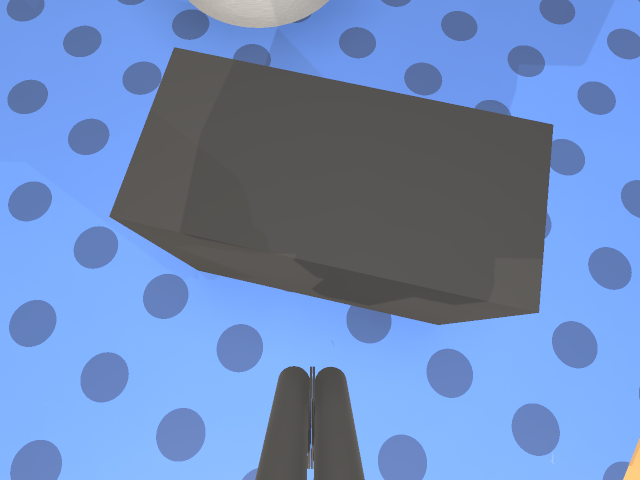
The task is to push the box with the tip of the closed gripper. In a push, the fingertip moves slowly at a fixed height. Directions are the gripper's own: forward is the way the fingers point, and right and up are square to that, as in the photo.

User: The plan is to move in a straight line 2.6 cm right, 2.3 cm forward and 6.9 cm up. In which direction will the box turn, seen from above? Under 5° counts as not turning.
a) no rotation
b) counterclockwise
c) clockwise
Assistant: b

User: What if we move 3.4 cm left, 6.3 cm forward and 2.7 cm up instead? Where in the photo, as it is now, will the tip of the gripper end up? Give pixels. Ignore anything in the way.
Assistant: (251, 291)

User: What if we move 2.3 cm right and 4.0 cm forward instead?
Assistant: (359, 357)

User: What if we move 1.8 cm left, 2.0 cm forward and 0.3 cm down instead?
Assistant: (270, 378)

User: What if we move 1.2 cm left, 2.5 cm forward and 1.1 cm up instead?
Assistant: (285, 343)

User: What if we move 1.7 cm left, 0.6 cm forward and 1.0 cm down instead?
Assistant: (269, 412)

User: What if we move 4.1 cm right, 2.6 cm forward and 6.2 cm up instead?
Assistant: (409, 232)
